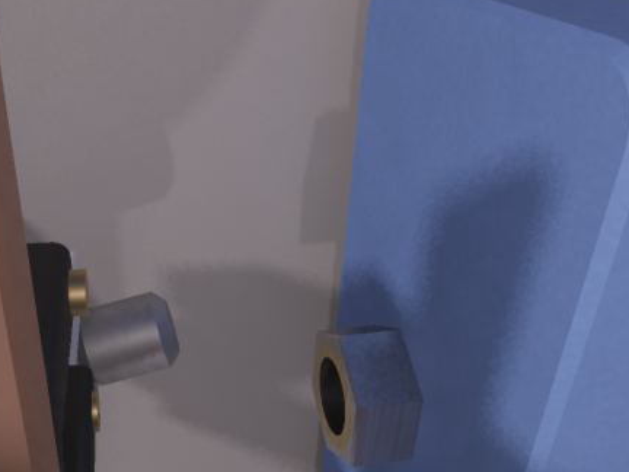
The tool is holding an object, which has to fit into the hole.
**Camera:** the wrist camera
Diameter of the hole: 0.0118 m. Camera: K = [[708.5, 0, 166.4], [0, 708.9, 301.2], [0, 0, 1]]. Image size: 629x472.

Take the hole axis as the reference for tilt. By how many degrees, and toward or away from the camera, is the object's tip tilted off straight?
10 degrees, toward the camera.

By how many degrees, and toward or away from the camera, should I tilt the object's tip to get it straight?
10 degrees, away from the camera.

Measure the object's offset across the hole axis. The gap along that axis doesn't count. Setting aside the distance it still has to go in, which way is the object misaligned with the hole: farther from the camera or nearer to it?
Nearer

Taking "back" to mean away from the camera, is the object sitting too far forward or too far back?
too far forward

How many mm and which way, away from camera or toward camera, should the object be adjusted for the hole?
1.5 mm away from the camera.

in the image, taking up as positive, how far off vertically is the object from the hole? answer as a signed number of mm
+12.8 mm

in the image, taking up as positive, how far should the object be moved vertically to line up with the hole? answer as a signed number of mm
-12.8 mm

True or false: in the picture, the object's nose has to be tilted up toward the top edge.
False

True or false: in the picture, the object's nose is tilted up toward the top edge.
True
